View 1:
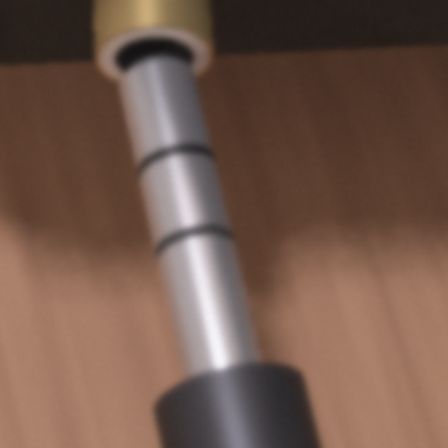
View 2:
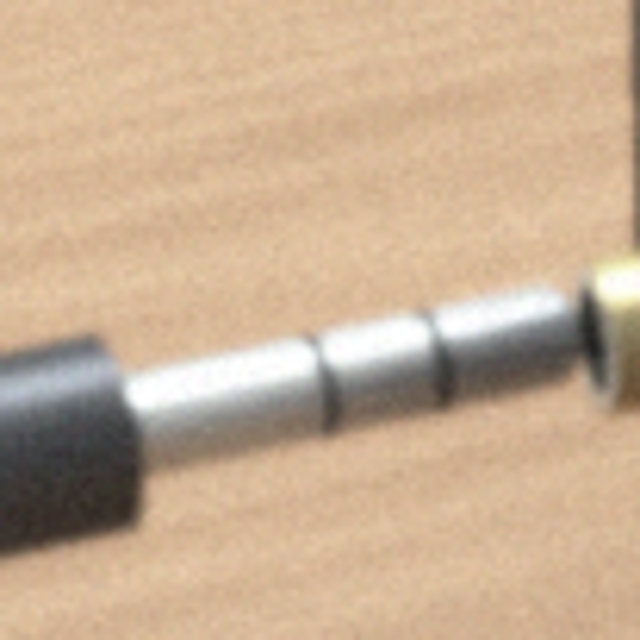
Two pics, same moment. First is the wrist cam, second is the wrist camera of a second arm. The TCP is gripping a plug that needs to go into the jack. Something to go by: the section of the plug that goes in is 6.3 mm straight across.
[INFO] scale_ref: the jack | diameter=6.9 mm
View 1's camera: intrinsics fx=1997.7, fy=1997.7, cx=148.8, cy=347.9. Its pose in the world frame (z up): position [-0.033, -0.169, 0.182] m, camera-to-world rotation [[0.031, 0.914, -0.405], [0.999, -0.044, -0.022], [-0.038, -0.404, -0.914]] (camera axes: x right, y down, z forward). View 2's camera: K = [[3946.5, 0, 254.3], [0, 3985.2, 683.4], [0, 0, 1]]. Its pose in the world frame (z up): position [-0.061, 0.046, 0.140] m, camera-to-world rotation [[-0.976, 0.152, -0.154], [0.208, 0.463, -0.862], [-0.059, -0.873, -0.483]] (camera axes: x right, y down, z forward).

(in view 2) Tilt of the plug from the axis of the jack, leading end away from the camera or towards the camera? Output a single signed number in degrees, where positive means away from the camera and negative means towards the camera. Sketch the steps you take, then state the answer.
If it were straight, the plug would be seen about 76° from end-on
It's seen about 68° from end-on
Its back end leans 76 - 68 = 8° towards the camera, so its leading end points away from the camera
Final answer: 8

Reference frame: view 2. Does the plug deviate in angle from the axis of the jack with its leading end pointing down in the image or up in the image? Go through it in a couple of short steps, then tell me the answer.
Leading end at (566, 332)
30 mm back along its center line: (111, 432)
If it were straight, that would be at (91, 401)
The difference has a component of 33.9 px down in the image
At about 16.78 px/mm, that's 33.9 / 16.78 = 2.0 mm
Its back end leans asin(2.0 / 30) = 4° that way, so its leading end points up in the image
Final answer: up
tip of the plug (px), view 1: (154, 71)
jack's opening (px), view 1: (154, 57)
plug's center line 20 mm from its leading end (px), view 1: (203, 282)
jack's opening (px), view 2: (594, 338)
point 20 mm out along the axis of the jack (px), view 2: (280, 384)
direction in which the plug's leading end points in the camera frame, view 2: [0.93, -0.22, 0.29]
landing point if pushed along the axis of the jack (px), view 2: (593, 328)
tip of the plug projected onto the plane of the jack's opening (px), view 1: (153, 53)
